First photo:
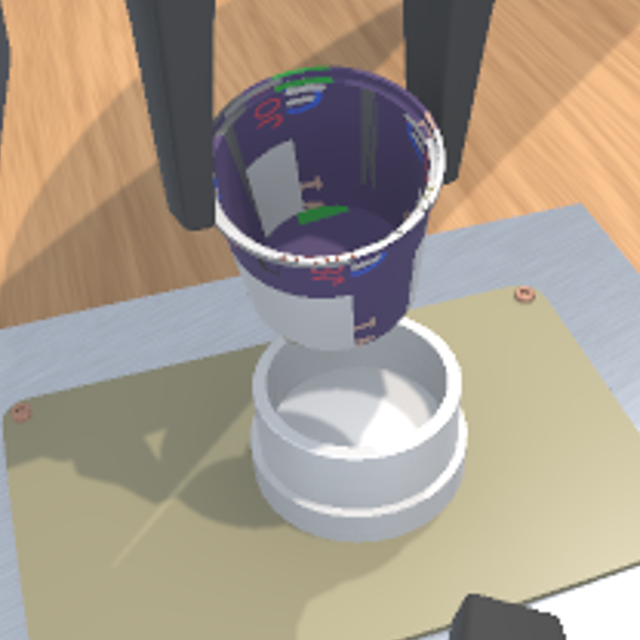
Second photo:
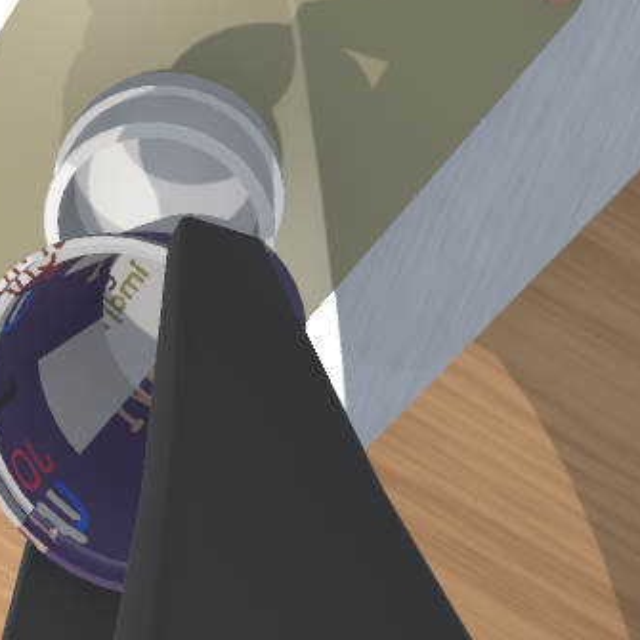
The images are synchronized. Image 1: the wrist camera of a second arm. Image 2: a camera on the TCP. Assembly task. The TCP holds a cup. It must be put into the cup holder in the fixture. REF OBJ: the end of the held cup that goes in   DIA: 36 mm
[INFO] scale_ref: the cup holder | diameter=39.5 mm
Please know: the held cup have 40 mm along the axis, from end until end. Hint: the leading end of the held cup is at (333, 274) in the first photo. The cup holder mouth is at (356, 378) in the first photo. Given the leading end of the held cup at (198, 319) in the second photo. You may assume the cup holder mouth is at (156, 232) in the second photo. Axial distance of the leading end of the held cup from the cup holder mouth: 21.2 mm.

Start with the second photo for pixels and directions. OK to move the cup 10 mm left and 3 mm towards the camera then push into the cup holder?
No. Tilt the cup's rear end 13° right and 14° away from the camera, pivoting on its leading end. Then make that move, and push it straight in.
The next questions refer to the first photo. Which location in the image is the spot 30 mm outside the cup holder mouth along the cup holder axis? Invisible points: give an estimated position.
(353, 271)
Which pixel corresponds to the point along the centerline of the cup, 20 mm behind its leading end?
(326, 220)
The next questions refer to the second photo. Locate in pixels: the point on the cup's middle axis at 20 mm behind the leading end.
(163, 359)
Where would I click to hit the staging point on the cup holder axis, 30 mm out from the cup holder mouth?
(133, 320)
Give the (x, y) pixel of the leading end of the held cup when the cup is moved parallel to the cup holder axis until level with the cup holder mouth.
(206, 256)
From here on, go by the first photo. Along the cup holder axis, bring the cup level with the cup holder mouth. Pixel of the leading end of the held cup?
(336, 347)
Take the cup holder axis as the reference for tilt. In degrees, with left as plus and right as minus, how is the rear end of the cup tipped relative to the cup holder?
+2°
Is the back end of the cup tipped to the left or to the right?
left
